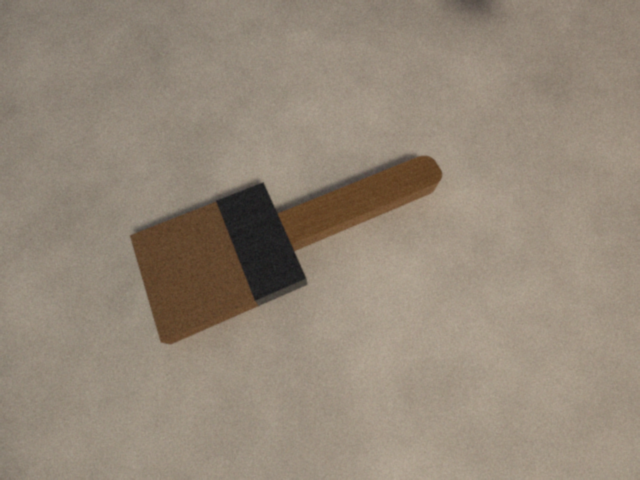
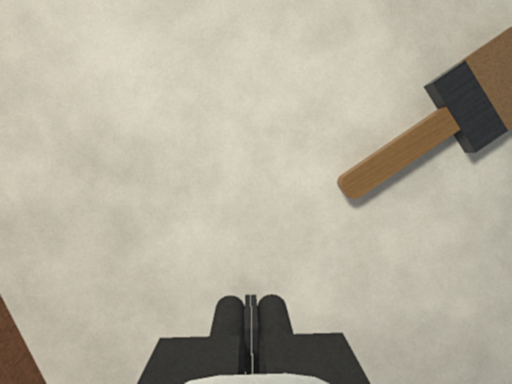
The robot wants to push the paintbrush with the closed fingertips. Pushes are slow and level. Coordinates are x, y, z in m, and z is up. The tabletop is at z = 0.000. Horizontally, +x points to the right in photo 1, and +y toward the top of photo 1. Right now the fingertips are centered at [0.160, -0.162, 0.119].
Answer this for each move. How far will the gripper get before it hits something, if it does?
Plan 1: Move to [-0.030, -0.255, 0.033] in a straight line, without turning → All the way
